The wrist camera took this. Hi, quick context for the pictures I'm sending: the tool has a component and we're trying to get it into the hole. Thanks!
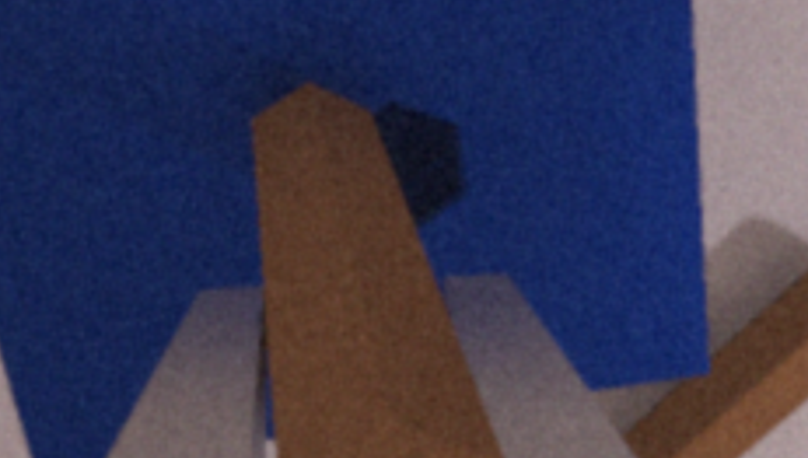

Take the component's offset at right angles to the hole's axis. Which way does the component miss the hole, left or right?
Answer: left
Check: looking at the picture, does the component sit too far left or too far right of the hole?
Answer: Too far left
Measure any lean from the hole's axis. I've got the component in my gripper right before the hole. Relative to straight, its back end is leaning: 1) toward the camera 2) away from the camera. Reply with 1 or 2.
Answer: 1
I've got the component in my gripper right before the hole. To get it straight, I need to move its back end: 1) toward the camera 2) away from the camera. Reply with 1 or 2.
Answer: 2
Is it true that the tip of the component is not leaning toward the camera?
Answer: Yes
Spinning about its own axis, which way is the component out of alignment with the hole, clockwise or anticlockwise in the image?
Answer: It's out clockwise.
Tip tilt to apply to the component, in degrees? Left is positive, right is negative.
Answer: -3°
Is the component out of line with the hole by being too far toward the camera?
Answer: Yes
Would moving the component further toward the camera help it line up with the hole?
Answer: No
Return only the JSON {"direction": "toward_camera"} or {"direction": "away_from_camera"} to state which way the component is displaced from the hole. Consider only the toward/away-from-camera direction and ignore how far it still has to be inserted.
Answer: {"direction": "toward_camera"}
